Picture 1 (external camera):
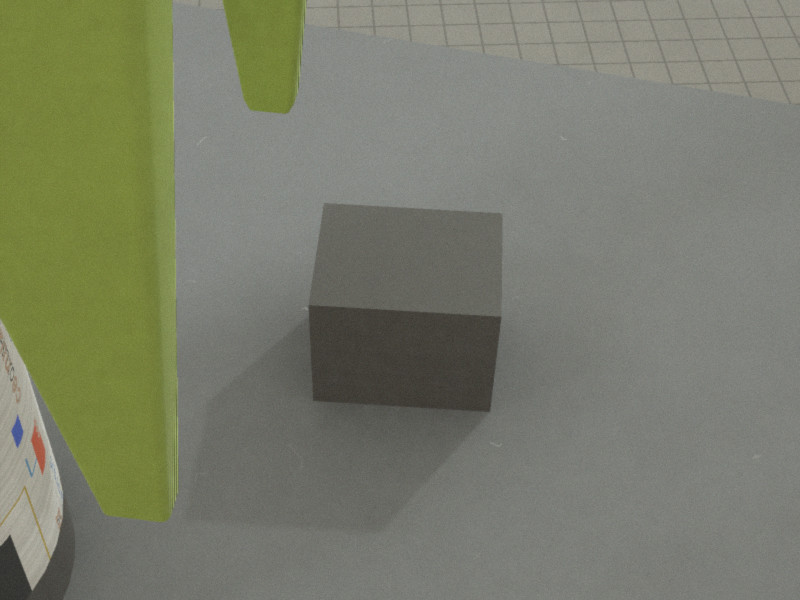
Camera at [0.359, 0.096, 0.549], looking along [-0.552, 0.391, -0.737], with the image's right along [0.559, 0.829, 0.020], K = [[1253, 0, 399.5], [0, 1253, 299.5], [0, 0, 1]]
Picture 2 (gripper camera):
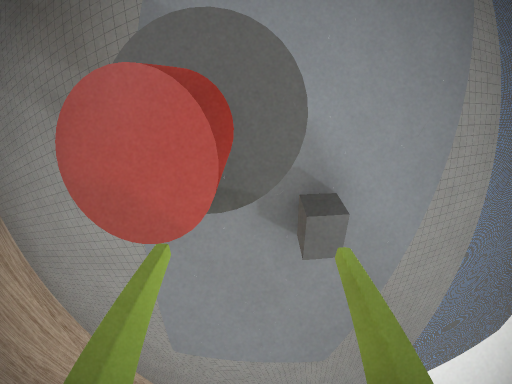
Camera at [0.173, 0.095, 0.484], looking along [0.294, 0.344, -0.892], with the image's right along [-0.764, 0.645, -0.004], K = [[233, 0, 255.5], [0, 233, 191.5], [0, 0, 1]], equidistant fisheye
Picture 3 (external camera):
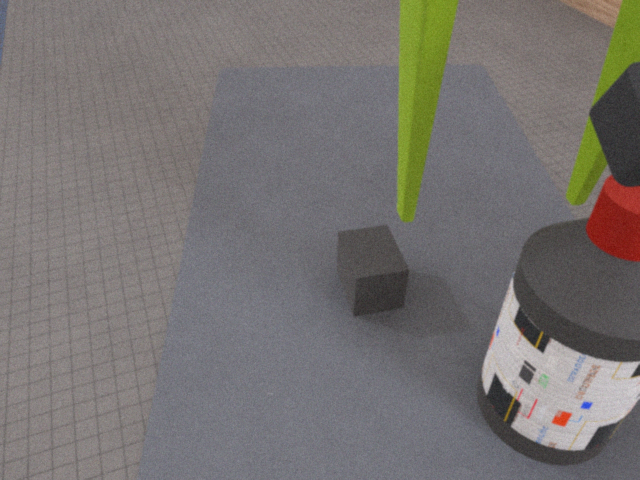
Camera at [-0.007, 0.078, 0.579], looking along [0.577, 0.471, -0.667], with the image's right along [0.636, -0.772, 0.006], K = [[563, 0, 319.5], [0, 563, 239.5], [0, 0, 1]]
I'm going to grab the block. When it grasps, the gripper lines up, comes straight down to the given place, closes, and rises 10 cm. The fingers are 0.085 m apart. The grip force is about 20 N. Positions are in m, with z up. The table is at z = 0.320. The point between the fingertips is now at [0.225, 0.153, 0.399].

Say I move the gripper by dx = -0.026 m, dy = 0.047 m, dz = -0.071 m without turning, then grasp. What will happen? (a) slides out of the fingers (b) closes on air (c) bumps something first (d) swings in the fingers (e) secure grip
e
